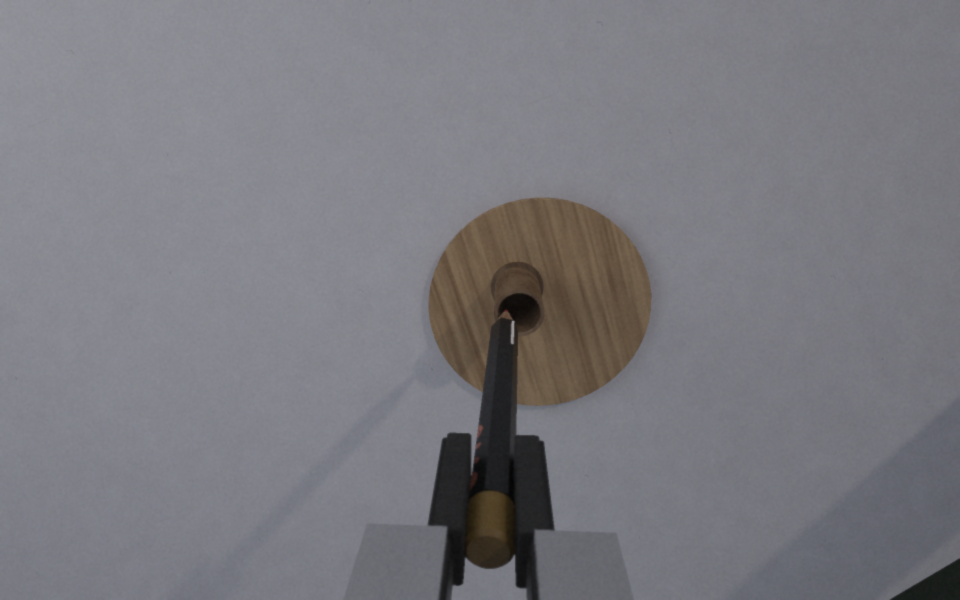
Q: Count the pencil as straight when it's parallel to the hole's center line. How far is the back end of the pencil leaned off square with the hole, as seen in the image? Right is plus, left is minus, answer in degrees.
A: -2°
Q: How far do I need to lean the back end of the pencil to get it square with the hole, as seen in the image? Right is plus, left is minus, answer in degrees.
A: 2°
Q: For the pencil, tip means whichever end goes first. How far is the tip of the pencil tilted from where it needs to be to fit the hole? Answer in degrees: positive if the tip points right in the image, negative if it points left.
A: +2°
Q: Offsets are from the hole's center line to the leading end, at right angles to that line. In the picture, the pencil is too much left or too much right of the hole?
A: Too much left
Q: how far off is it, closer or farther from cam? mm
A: closer, 2.4 mm
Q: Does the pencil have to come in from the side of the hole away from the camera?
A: No
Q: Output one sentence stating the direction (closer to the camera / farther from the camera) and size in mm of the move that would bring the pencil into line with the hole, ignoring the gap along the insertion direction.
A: Move it 2.4 mm farther from the camera.
